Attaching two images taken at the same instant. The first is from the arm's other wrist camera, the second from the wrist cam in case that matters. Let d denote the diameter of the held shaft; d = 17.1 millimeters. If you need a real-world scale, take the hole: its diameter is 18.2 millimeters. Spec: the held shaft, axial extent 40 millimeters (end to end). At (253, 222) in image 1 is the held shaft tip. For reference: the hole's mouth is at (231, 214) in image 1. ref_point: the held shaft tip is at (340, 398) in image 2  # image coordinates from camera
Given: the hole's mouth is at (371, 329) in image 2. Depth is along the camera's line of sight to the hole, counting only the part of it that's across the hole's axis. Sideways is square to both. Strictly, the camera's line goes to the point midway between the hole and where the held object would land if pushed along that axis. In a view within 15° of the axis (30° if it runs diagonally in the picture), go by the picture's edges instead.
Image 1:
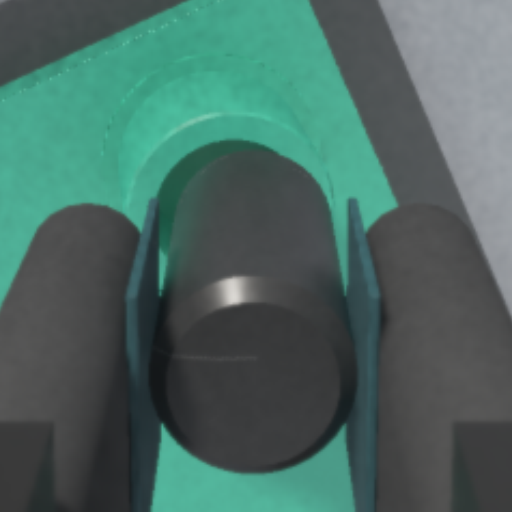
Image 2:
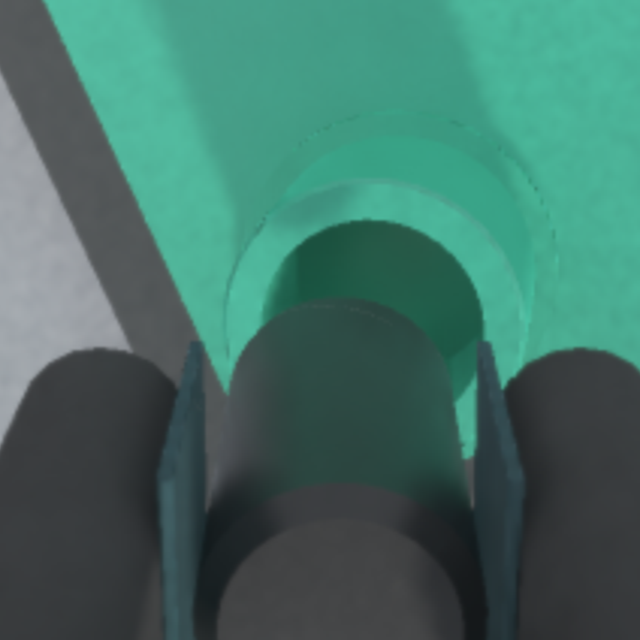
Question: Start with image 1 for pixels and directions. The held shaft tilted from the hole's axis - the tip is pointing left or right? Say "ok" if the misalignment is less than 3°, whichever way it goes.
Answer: Right
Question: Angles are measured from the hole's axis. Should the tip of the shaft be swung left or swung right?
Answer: It should be swung left.
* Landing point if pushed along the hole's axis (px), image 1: (241, 192)
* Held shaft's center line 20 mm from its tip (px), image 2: (340, 498)
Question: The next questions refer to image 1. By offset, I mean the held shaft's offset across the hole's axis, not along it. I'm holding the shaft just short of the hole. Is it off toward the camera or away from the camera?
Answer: It's off toward the camera.
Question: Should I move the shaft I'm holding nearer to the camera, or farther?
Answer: I should move it farther.
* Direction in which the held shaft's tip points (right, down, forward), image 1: [0.00, -0.16, 0.99]
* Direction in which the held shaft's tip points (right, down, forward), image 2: [0.00, -0.34, 0.94]
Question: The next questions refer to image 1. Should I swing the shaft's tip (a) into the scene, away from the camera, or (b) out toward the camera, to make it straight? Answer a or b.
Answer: b
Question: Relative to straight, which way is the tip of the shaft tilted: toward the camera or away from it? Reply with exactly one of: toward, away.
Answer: away
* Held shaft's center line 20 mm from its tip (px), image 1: (253, 291)
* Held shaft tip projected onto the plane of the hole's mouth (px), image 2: (357, 361)
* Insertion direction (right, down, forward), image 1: [-0.14, -0.19, 0.97]
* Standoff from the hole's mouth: 10.0 mm
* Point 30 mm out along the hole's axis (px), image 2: (317, 451)
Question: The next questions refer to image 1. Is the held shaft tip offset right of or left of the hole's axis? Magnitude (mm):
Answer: 2.0 mm right
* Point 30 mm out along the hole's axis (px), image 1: (269, 323)
